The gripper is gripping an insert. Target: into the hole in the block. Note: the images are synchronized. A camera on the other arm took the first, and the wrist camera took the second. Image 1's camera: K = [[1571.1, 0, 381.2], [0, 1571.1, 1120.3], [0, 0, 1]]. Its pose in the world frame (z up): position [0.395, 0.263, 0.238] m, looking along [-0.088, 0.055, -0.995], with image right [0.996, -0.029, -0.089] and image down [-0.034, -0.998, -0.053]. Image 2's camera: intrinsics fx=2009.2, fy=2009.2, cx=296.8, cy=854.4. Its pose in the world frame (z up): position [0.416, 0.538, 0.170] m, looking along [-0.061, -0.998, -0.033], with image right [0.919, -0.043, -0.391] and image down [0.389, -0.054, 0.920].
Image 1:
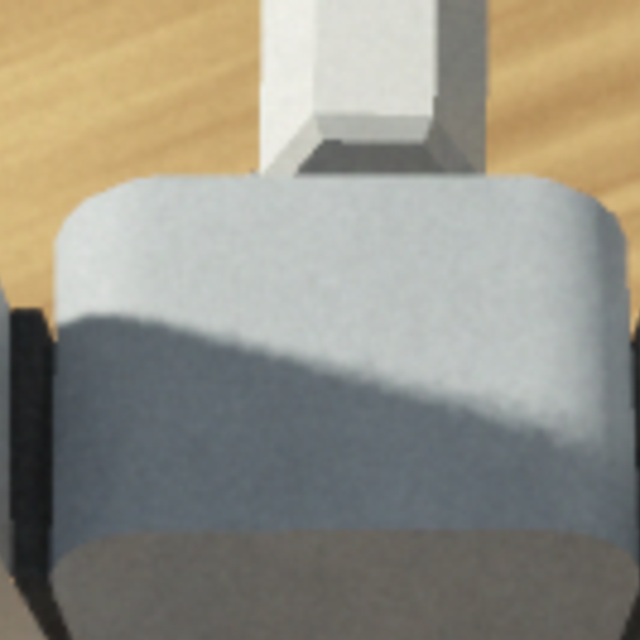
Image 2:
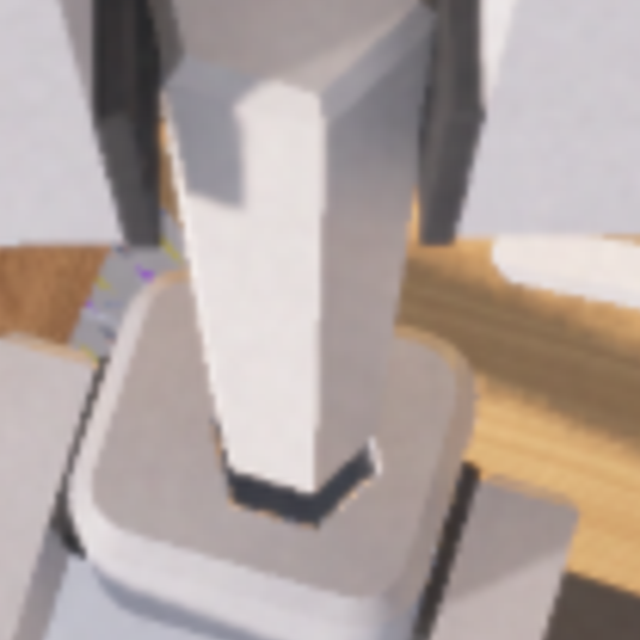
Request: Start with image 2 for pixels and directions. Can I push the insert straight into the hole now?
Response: No. Tilt the insert's tail end 6° further from the camera, pivoting on its tip. Then push it straight in.
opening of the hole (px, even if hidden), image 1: (375, 314)
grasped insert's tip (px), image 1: (372, 196)
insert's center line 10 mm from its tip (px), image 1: (374, 67)
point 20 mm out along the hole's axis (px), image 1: (371, 75)
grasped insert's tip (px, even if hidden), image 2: (294, 412)
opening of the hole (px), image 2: (295, 445)
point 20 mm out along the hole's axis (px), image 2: (294, 375)
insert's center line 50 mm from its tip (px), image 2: (291, 252)
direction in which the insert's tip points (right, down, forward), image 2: [0.00, 0.02, 1.00]
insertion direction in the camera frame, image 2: [0.00, 0.13, 0.99]
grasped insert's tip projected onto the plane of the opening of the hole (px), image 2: (294, 444)
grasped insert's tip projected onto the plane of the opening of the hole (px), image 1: (373, 314)
